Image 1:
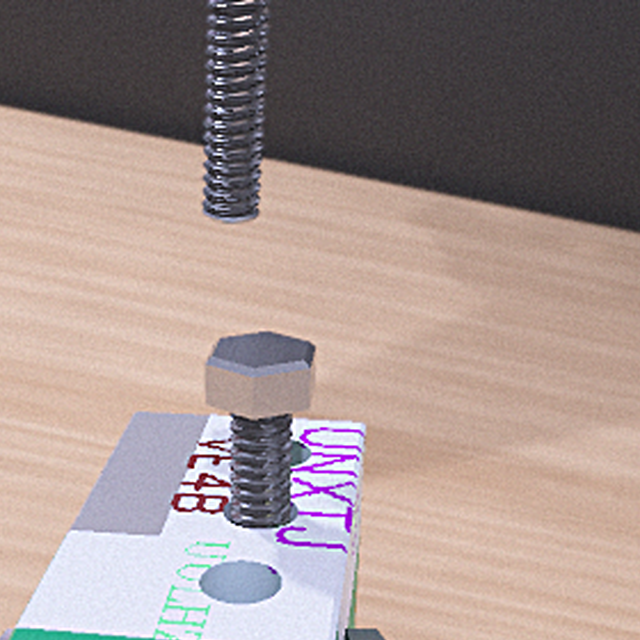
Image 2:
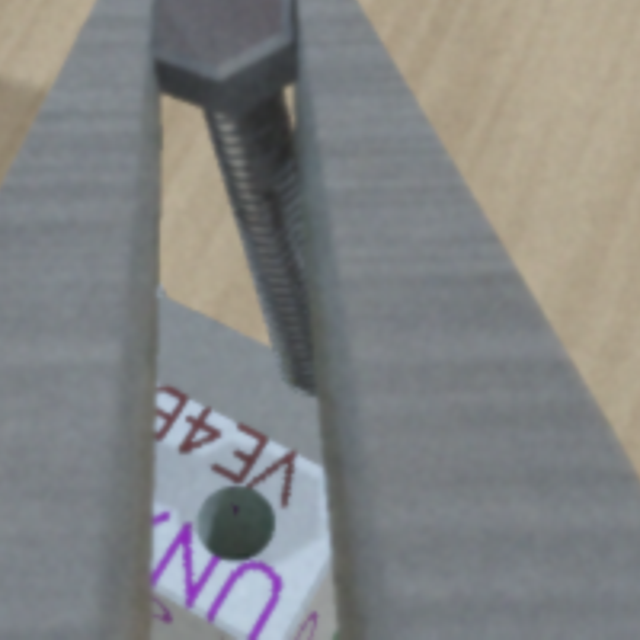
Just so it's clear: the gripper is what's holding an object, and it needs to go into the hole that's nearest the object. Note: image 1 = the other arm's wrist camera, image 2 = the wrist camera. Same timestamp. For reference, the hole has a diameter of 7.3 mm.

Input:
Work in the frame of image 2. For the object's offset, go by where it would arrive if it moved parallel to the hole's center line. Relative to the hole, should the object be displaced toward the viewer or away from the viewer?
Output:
Toward the viewer
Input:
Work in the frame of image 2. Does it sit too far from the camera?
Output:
Yes.
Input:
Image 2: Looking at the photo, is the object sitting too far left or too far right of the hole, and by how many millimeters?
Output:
Too far right, 8.4 mm
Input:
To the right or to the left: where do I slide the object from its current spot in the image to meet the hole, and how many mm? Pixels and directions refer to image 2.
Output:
To the left, 8.4 mm
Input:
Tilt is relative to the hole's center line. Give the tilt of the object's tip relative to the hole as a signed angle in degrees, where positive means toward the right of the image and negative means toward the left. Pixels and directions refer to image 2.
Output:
+6°
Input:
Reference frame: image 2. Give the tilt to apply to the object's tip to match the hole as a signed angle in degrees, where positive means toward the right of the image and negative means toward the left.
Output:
-6°
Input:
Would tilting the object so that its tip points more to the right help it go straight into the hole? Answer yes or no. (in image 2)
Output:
no
